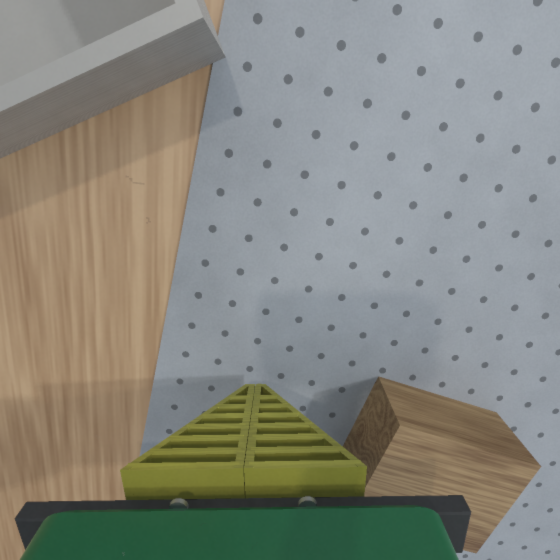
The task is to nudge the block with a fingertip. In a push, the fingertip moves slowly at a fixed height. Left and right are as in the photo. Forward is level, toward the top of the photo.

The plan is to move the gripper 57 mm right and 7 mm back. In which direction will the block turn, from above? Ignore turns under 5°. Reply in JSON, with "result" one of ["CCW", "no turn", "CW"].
{"result": "CW"}

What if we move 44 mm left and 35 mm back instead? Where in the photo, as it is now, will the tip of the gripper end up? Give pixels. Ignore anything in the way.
(160, 465)
